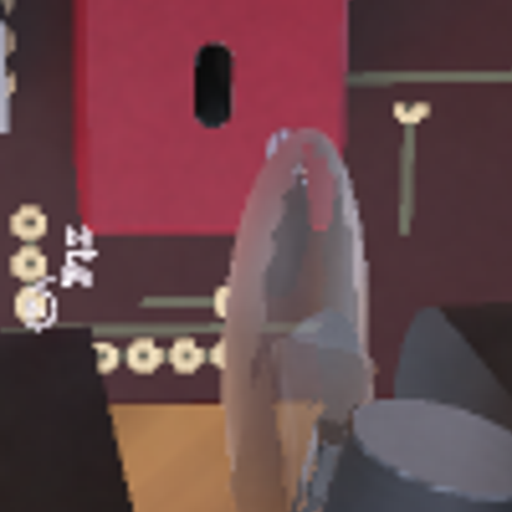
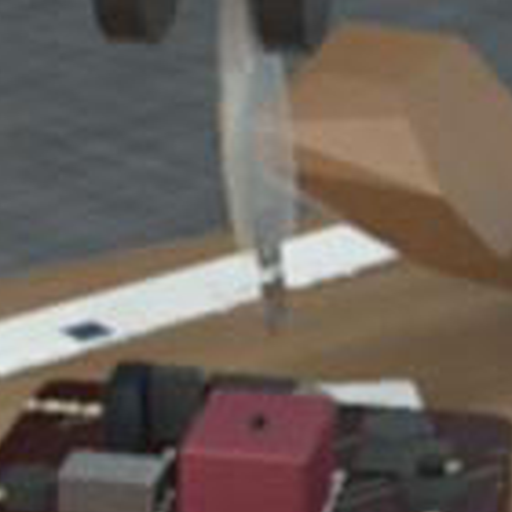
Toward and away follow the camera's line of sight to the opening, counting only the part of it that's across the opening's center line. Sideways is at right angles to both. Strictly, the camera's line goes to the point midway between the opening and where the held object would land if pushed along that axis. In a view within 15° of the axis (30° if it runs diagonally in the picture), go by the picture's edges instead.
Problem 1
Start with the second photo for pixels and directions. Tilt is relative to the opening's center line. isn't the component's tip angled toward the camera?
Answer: no

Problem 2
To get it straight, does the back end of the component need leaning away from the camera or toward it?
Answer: Away from the camera

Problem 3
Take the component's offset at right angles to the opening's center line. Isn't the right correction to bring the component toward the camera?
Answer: No

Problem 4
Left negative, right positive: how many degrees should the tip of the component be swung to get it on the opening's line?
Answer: -5°

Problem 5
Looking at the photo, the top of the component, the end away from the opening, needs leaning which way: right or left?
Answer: right

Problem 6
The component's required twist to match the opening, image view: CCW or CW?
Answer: CCW

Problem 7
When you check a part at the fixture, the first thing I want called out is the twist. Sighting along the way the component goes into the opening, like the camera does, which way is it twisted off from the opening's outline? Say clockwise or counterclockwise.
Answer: clockwise

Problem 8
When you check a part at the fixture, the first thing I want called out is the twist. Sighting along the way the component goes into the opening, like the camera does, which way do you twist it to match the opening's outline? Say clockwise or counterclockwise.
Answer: counterclockwise

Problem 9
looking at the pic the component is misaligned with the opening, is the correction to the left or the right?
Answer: to the left

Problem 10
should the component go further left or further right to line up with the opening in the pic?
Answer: further left
